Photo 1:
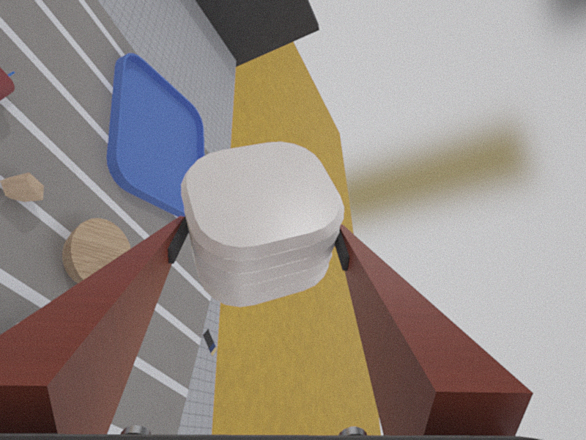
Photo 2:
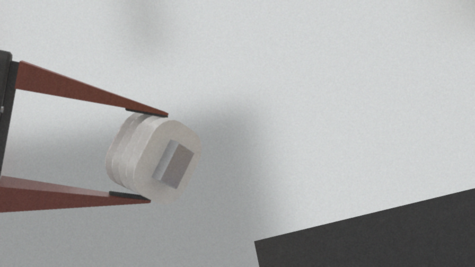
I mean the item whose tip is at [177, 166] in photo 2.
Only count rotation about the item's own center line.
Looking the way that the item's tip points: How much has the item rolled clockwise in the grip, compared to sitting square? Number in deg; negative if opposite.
-20.1

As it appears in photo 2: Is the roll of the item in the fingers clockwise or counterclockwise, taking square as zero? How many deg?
20.1° clockwise
